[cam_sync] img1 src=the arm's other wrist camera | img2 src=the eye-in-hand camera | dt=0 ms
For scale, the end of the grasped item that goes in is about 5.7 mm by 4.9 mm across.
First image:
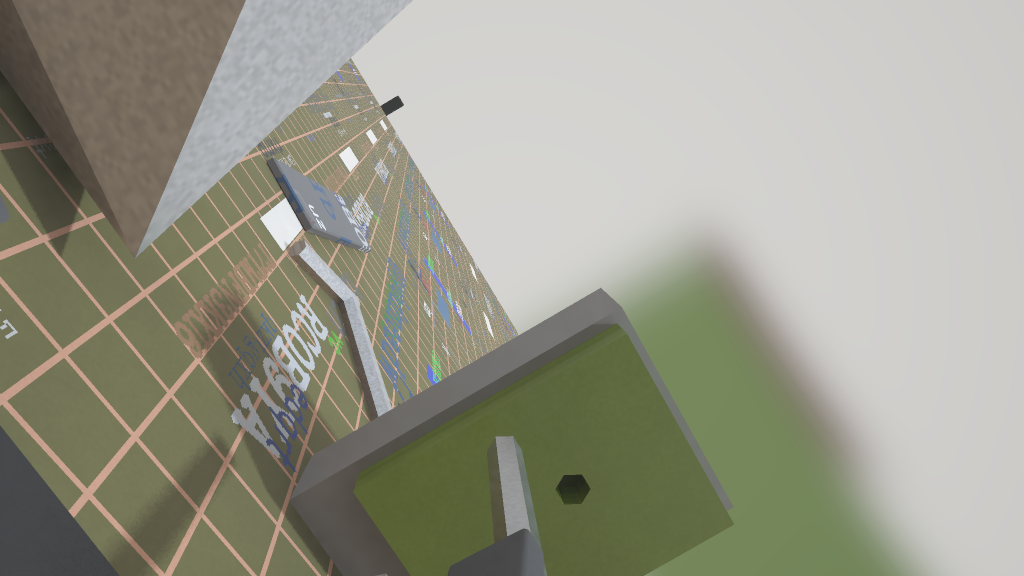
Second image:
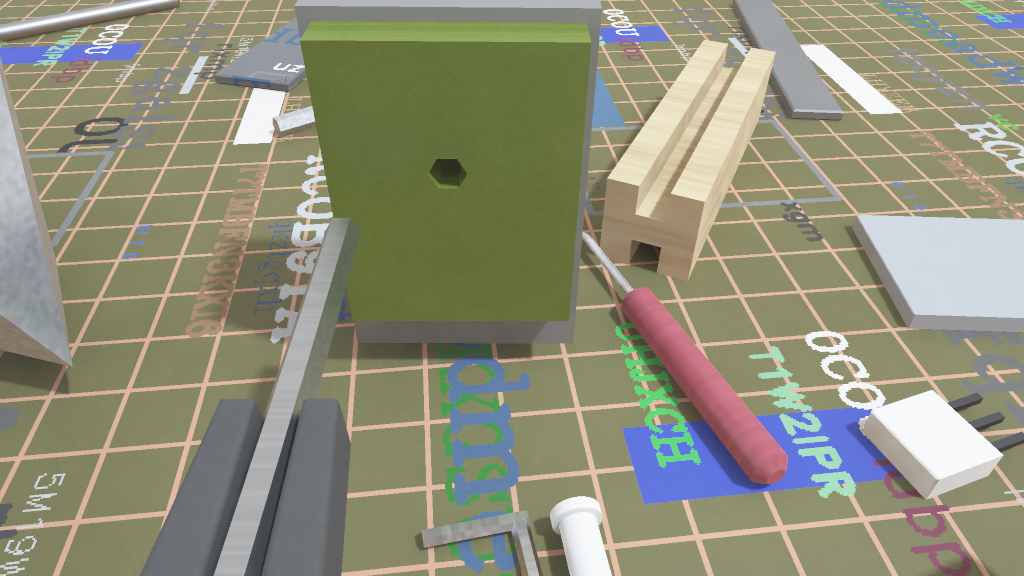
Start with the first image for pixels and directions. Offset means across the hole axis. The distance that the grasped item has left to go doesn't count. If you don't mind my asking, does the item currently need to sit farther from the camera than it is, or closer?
farther

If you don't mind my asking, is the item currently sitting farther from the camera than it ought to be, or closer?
closer
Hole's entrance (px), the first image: (572, 489)
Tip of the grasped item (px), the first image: (504, 449)
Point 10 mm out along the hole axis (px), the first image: (581, 517)
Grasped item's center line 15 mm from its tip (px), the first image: (510, 492)
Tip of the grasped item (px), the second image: (343, 229)
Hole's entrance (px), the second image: (447, 174)
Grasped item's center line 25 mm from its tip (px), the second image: (310, 338)
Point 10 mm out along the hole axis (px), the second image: (443, 207)
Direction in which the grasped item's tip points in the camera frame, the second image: [-0.01, -0.65, 0.76]
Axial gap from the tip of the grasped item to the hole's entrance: 8 mm
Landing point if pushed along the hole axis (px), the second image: (352, 200)
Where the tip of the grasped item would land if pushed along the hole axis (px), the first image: (501, 430)

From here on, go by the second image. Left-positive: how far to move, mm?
-14 mm
